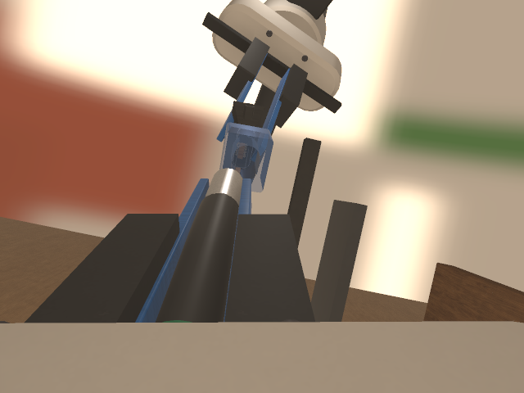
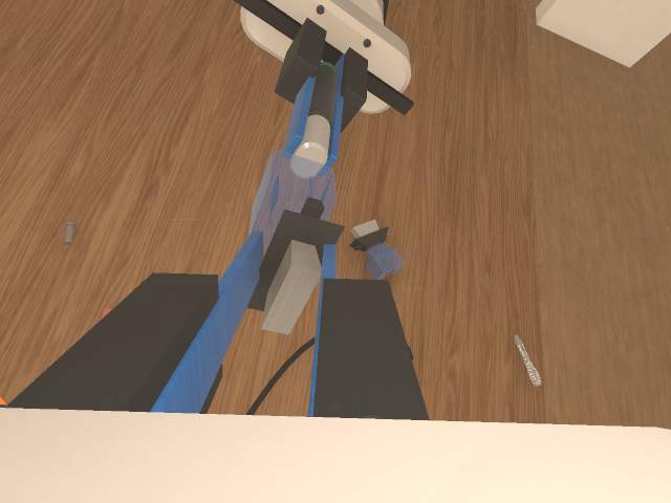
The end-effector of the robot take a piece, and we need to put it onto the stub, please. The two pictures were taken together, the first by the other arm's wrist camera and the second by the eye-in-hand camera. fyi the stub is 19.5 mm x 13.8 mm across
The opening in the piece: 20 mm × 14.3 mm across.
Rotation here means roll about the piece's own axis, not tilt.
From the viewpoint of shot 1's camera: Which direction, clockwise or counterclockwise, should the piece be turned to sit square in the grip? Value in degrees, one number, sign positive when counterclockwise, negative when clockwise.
-21.0
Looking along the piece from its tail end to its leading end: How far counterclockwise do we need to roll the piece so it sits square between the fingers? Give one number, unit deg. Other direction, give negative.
21.0
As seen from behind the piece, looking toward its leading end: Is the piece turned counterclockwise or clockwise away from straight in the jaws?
clockwise
